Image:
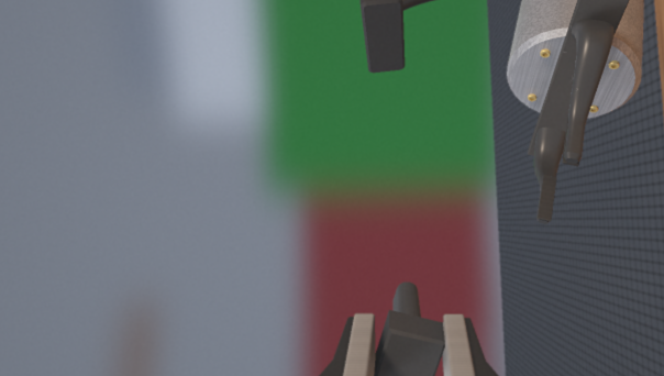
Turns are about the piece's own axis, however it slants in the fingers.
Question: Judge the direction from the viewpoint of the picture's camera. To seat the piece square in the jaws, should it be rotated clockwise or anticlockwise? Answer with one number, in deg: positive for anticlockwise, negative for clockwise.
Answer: 16
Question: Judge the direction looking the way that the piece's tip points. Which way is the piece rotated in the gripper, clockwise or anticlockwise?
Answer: clockwise
